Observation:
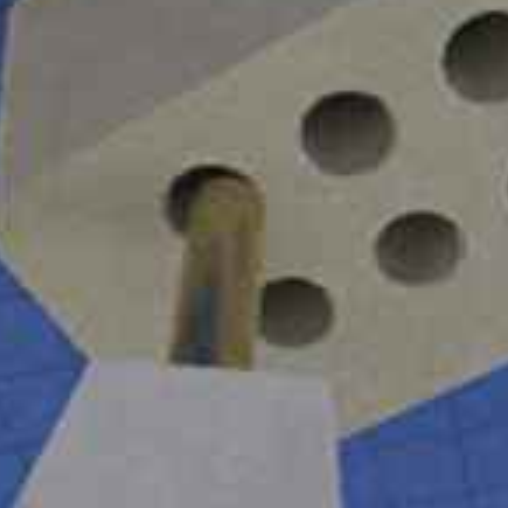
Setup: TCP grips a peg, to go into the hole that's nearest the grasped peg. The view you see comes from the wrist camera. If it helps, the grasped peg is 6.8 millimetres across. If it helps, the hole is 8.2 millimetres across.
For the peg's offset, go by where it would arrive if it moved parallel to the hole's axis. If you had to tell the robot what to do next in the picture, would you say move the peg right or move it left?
I'd say move it left.
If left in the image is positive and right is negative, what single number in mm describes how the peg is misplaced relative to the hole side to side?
-1.5 mm
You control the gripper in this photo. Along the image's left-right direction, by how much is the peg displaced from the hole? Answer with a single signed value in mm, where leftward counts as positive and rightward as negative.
-1.5 mm
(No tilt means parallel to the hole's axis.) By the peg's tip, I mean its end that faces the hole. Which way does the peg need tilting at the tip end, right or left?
Left
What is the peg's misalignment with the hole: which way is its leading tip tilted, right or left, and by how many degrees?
Right, 5.8 degrees
